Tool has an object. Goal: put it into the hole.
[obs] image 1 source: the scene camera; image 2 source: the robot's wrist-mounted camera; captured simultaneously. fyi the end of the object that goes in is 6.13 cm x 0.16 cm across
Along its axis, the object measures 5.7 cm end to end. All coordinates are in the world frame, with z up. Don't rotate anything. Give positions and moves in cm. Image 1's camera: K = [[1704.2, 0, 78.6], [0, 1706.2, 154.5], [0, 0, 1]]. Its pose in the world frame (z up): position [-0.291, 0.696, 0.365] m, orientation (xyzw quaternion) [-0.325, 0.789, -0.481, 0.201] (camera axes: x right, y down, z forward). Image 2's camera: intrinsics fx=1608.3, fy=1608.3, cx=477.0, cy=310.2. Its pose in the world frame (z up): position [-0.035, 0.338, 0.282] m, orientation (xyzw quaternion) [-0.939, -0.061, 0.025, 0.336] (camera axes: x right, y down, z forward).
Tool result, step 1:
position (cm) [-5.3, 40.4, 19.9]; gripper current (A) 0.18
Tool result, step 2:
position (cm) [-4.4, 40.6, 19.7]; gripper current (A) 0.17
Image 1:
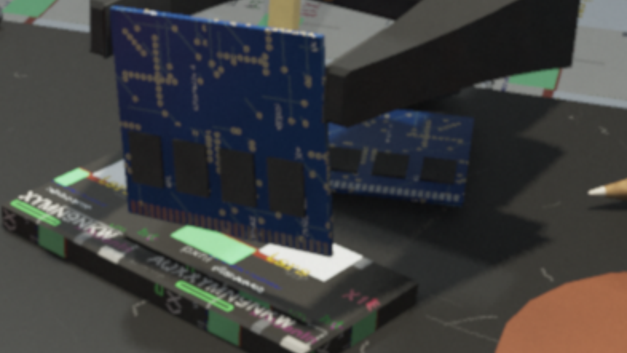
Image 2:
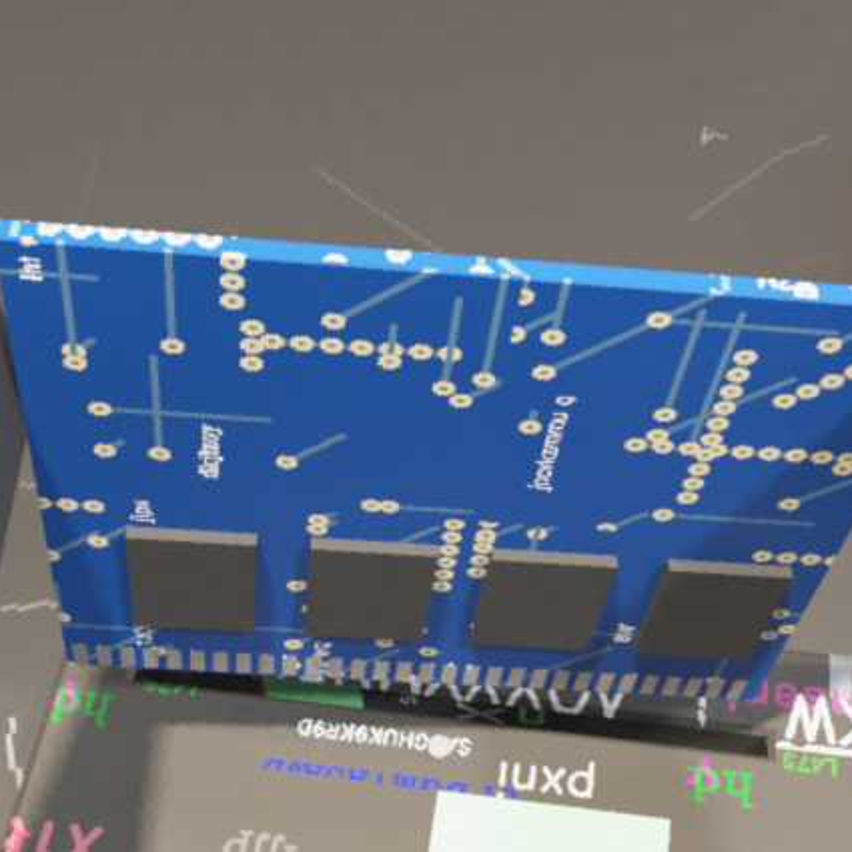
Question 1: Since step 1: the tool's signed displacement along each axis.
[0.9, 0.2, -0.2]

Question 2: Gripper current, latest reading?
0.17 A

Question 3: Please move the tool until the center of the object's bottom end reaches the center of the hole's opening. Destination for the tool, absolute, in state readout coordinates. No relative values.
[-4.2, 40.9, 18.5]
